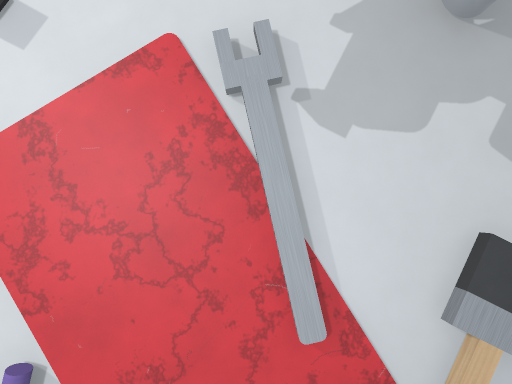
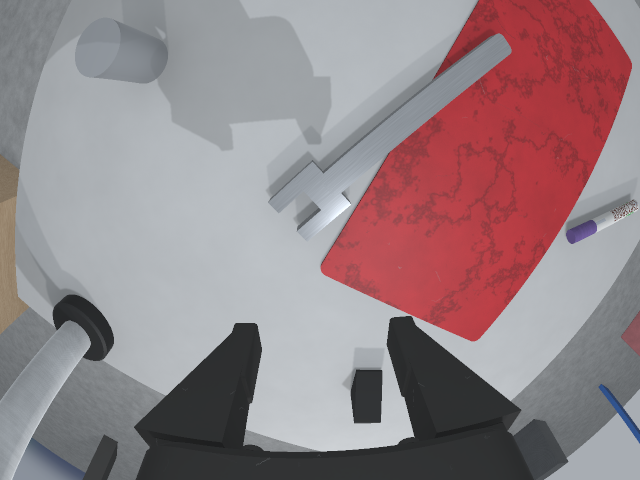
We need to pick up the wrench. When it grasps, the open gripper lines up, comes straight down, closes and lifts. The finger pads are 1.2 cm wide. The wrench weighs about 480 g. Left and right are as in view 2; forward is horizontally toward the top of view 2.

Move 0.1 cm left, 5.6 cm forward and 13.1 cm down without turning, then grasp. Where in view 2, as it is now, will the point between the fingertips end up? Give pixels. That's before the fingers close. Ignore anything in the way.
(317, 153)

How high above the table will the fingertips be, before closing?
0.7 cm

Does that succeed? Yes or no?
No

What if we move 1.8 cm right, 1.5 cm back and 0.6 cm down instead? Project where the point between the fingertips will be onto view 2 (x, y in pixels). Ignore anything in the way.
(365, 350)

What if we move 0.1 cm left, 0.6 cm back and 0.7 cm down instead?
(321, 335)

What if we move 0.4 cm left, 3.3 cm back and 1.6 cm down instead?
(315, 365)

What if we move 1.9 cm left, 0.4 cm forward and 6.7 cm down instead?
(287, 254)

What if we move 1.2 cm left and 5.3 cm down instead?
(298, 272)

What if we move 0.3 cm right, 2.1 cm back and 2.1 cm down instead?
(328, 340)

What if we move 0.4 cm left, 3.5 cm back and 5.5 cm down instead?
(314, 321)

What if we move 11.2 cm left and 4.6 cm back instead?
(123, 384)
